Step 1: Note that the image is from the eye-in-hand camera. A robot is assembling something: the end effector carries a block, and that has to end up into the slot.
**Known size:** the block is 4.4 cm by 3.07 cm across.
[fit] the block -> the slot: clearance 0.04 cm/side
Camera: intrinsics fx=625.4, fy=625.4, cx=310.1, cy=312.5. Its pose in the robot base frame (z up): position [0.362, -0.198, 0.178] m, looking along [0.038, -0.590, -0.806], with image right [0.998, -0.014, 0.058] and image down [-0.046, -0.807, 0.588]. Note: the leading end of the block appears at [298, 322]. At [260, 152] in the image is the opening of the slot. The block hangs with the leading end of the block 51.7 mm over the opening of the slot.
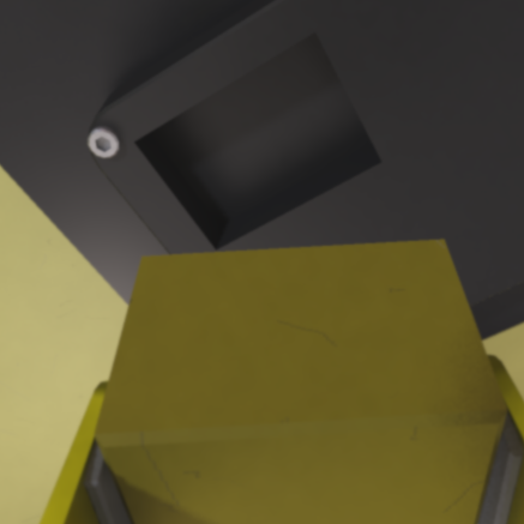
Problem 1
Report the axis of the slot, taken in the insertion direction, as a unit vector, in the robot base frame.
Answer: [0.00, 0.00, -1.00]
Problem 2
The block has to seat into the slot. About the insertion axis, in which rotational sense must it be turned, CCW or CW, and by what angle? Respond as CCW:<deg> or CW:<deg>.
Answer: CCW:27
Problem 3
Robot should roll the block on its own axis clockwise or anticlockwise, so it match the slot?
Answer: anticlockwise
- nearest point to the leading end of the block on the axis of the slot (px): [258, 280]
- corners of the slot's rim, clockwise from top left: [133, 141], [315, 32], [382, 162], [216, 250]
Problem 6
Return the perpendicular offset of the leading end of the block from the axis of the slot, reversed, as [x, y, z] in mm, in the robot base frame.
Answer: [-5.9, 8.5, 0.0]
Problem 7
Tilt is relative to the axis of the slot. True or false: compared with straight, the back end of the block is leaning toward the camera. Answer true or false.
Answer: false
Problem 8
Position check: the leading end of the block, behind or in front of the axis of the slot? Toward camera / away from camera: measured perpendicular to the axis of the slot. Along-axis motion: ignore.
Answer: behind
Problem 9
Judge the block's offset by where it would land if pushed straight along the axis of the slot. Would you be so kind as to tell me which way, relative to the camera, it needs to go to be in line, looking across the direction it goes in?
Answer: Toward the camera
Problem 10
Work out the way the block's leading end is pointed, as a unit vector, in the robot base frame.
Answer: [0.01, 0.08, -1.00]
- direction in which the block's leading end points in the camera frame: [-0.05, -0.65, 0.76]
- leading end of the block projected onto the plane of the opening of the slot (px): [288, 186]
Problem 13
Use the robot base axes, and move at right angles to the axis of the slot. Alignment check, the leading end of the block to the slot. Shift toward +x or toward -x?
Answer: -x
